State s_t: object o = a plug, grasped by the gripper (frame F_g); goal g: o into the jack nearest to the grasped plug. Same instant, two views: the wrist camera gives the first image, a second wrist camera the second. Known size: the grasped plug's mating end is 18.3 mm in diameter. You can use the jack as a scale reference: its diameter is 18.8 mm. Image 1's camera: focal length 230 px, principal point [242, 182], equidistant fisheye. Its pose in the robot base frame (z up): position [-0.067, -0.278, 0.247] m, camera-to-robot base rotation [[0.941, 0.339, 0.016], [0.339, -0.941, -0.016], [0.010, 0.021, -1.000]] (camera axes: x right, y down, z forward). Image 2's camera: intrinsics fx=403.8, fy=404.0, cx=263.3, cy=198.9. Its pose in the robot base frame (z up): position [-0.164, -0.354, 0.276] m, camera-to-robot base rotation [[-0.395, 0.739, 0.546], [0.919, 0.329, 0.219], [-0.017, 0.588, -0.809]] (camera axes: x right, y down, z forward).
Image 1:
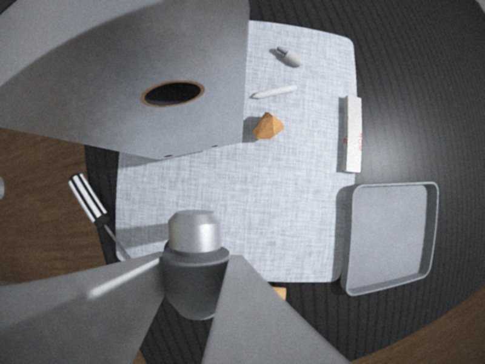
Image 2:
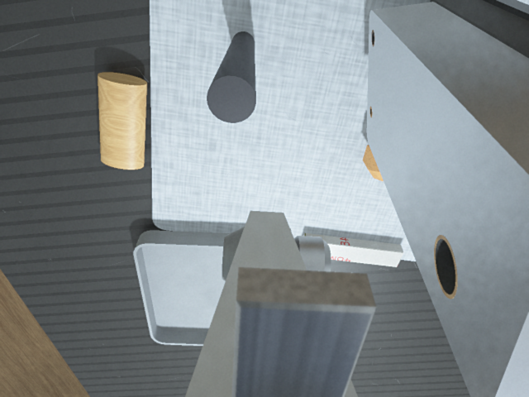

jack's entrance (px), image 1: [172, 95]
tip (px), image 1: [195, 212]
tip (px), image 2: [327, 262]
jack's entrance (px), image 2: [444, 266]
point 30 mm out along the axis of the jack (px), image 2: [355, 273]
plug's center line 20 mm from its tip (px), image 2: [271, 259]
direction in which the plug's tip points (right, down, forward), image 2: [1.00, 0.06, 0.04]
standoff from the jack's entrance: 39.1 mm
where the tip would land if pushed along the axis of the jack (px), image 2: [439, 253]
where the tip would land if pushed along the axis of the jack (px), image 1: [175, 100]

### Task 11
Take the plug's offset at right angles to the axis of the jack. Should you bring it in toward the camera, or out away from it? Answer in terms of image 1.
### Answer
In toward the camera

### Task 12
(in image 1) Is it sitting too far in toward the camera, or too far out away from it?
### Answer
Too far out away from it

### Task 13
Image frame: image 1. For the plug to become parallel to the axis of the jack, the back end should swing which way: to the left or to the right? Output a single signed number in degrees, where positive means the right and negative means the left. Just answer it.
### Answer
11

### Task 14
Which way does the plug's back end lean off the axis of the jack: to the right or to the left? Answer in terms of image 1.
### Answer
left

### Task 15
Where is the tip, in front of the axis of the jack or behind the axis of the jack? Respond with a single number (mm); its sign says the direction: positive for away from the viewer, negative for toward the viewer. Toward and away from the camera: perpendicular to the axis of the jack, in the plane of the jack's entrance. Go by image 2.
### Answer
3.6

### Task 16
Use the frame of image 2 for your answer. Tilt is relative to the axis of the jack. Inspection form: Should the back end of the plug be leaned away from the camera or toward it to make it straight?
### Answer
The back end should be leaned 9° away from the camera.

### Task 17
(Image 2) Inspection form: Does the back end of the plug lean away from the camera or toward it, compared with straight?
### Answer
The back end leans 9° toward the camera.
